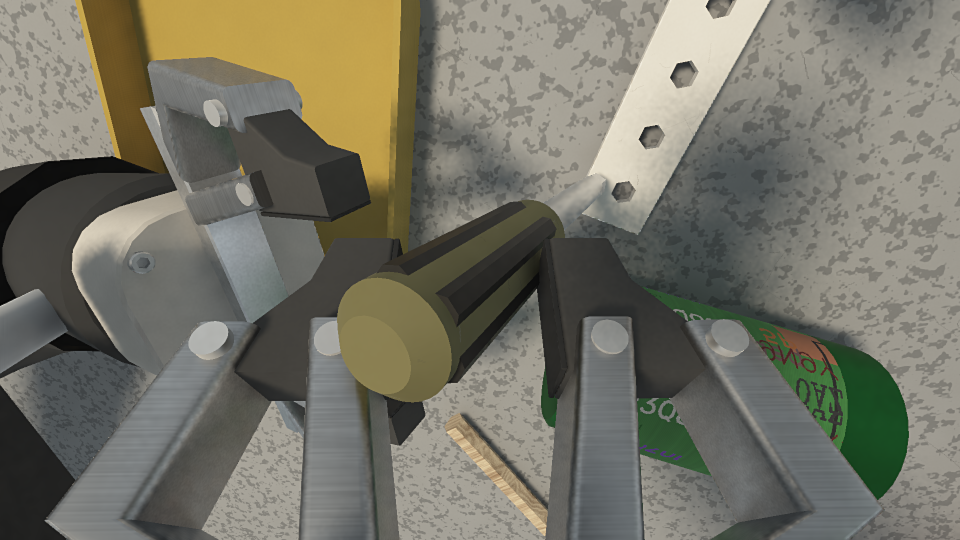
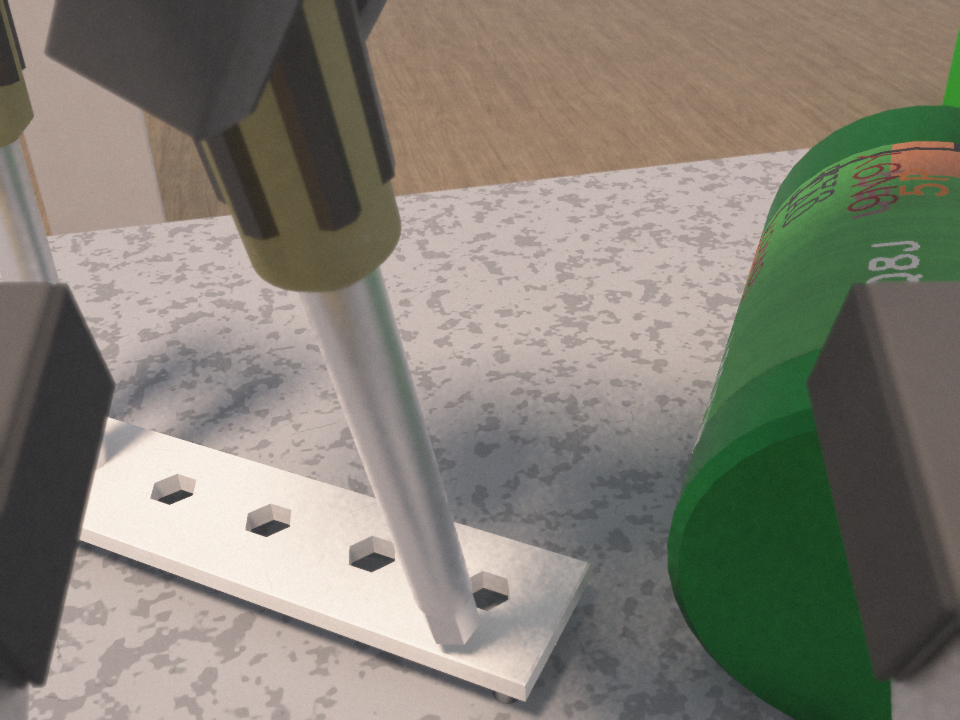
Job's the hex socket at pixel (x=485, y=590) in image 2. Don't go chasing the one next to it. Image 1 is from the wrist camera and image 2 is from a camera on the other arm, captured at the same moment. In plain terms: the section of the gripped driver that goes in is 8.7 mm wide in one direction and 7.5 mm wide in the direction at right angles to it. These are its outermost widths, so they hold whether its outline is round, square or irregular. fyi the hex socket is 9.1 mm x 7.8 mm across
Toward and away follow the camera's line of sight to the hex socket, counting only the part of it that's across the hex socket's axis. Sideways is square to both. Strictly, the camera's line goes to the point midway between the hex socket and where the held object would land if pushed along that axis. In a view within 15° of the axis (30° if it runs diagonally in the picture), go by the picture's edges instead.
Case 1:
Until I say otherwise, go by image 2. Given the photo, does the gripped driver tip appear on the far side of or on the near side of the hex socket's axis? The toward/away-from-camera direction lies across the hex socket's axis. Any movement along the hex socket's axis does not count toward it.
near side

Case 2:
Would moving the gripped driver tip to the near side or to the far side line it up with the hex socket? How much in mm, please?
10.6 mm to the far side

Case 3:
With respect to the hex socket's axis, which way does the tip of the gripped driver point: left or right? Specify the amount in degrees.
7° right

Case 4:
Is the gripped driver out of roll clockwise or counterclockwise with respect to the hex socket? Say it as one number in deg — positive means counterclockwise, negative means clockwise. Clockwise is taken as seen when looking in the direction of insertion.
18

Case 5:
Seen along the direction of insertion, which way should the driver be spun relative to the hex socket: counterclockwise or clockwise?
It should be spun clockwise.

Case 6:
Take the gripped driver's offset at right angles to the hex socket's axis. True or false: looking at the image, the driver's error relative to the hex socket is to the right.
False

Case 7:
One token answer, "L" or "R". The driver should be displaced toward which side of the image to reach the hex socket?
R

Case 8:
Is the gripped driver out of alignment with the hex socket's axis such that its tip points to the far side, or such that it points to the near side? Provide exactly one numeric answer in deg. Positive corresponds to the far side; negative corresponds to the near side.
14

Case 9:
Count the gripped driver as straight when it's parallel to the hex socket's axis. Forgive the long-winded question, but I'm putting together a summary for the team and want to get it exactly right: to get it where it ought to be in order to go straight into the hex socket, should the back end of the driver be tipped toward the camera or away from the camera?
Away
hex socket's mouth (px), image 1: [623, 192]
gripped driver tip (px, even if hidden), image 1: [595, 184]
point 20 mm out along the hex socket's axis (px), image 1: [632, 207]
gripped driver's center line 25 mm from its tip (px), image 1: [581, 195]
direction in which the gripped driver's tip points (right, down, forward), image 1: [0.41, -0.31, 0.86]
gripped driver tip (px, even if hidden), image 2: [453, 623]
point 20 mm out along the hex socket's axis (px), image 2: [481, 497]
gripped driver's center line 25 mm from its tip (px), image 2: [424, 534]
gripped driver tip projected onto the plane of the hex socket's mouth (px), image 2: [454, 642]
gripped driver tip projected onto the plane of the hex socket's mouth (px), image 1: [594, 181]

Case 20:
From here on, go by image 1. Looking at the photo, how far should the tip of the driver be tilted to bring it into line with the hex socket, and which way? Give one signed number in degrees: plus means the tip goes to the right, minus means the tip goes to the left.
-11°

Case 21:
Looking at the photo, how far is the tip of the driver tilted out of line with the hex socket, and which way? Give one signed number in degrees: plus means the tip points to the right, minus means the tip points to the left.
11°
